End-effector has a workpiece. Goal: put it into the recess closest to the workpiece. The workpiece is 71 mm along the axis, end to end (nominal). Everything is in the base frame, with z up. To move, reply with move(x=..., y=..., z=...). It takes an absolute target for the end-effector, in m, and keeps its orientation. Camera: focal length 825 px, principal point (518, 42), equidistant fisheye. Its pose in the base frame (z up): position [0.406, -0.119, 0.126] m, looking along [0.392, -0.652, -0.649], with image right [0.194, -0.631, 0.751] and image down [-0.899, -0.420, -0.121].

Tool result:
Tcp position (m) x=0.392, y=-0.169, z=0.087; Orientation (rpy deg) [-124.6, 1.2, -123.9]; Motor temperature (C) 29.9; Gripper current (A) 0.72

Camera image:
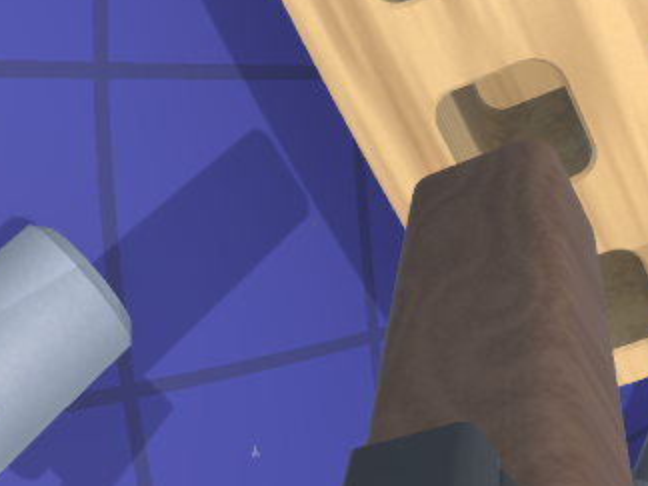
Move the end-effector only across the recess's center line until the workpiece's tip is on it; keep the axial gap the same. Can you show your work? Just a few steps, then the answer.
Now at x=0.392, y=-0.169, z=0.087
Move by x=-0.001, y=-0.001, z=0.000
x: 0.392 - 0.001 = 0.391
y: -0.169 - 0.001 = -0.170
z: 0.087 + 0.000 = 0.087
Answer: move(x=0.391, y=-0.170, z=0.087)
